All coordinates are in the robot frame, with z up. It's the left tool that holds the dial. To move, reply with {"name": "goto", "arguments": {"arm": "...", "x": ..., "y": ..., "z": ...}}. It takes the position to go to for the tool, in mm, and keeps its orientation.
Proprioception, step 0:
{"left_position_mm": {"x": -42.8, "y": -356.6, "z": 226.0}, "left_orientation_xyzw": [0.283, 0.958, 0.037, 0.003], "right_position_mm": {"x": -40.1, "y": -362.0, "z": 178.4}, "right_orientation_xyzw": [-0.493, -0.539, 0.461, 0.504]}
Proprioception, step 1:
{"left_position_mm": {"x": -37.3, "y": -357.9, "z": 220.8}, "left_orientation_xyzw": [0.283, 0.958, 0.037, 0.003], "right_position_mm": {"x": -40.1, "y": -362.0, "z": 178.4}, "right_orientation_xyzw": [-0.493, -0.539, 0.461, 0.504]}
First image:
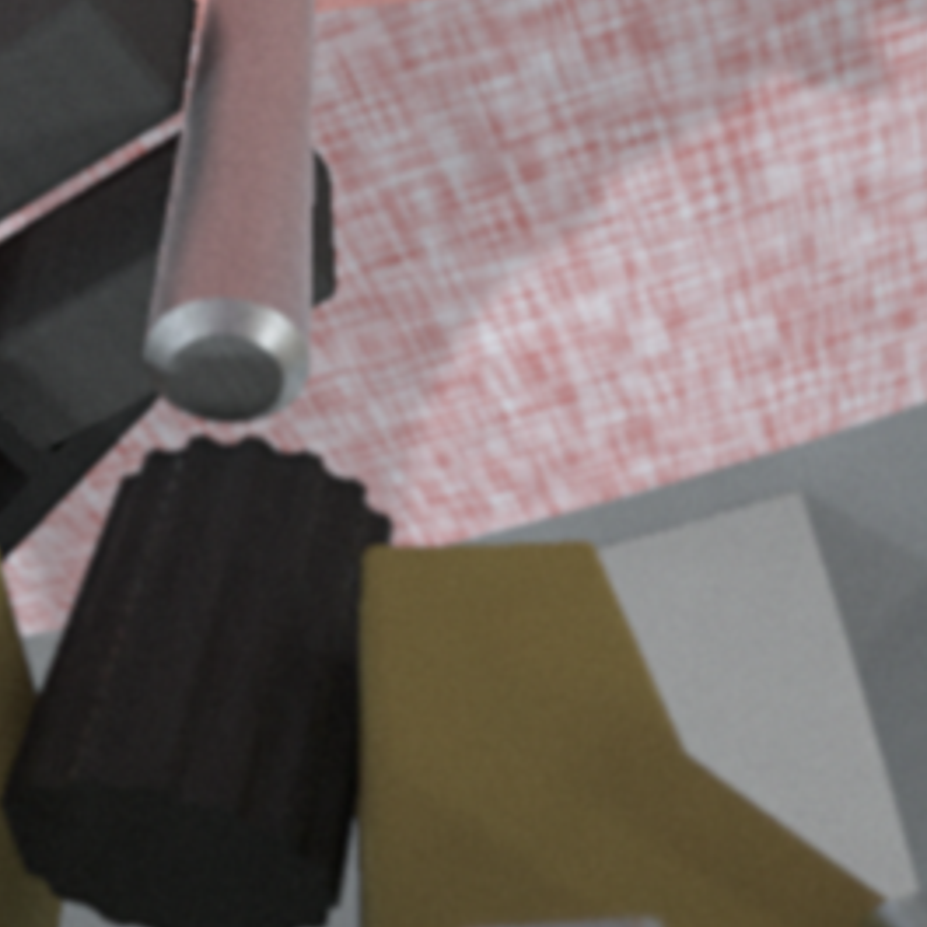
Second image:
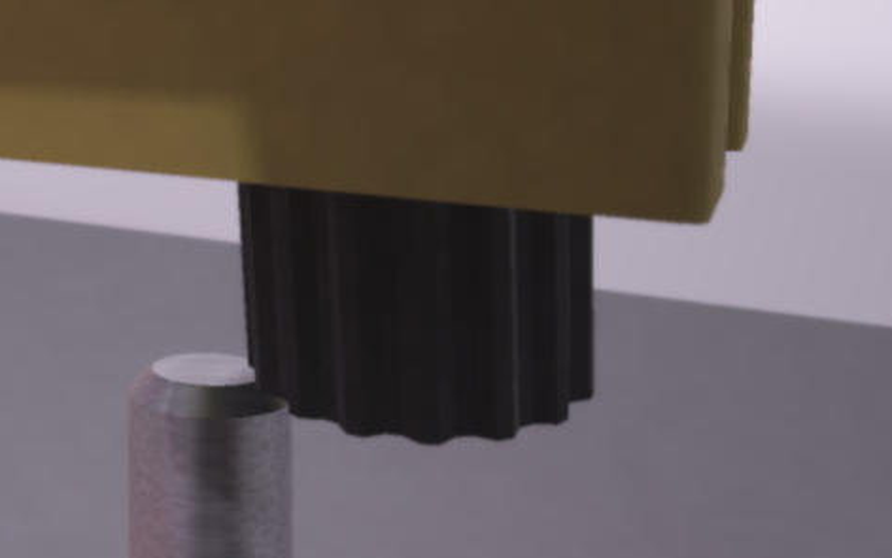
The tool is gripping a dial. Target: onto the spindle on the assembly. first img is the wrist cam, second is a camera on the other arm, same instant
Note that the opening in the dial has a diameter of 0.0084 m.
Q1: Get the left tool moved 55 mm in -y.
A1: {"name": "goto", "arguments": {"arm": "left", "x": -37.3, "y": -412.9, "z": 220.8}}
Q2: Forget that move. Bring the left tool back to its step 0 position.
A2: {"name": "goto", "arguments": {"arm": "left", "x": -42.8, "y": -356.6, "z": 226.0}}
